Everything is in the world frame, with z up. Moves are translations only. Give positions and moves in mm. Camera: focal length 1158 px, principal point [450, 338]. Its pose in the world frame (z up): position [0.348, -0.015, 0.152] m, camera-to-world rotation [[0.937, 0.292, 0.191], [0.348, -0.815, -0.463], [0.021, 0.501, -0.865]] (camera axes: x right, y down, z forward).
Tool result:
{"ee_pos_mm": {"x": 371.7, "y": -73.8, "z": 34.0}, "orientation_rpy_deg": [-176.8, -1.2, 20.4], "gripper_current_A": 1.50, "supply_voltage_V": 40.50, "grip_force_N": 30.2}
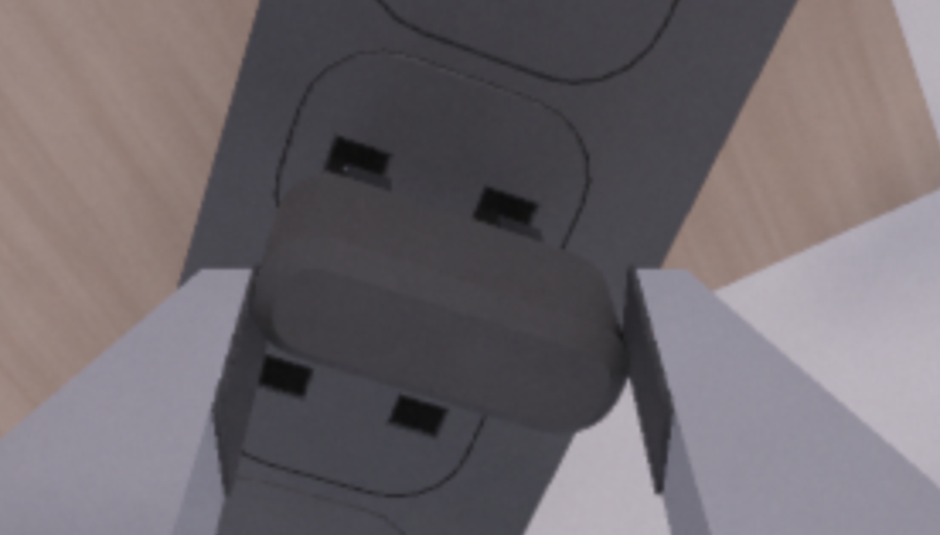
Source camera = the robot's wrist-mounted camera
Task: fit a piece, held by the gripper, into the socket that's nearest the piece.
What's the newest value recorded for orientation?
[-176.8, -1.2, 20.4]
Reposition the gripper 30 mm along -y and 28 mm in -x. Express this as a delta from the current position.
{"x": -28.0, "y": -30.0, "z": 0.0}
